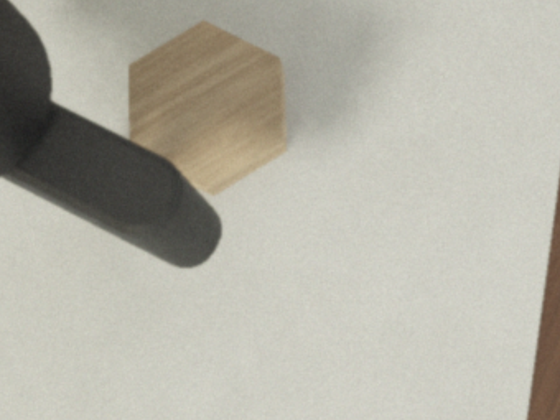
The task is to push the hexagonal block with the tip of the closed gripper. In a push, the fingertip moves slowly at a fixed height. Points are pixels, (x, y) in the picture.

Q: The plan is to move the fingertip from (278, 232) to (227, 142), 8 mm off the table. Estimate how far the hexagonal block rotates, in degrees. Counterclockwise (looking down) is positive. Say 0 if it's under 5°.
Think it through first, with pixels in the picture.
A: In the picture, it goes mostly up.
The center of mass is at (208, 108).
The push's line passes through the center of mass.
Pushing up, through the center of mass, slides it with almost no turn.
Answer: 0
